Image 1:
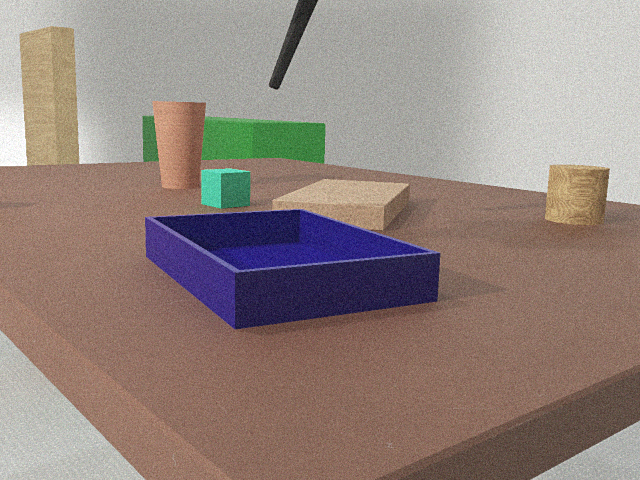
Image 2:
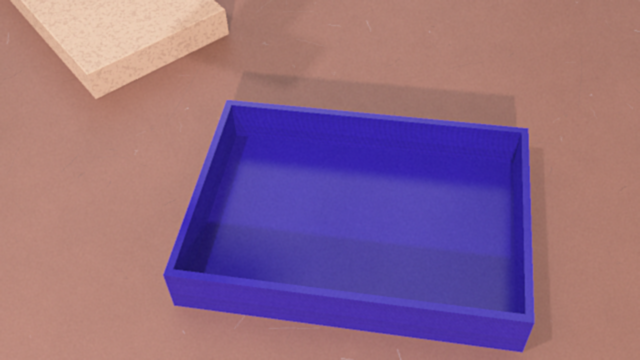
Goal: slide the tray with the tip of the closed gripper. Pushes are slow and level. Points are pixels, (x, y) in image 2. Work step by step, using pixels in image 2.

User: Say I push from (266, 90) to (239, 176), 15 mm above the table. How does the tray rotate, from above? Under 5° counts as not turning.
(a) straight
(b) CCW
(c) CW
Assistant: Center of mass: (359, 219)
Looking along the push, its line passes 73 mm right of the center of mass.
Pushing on the right turns it counterclockwise.
Answer: b
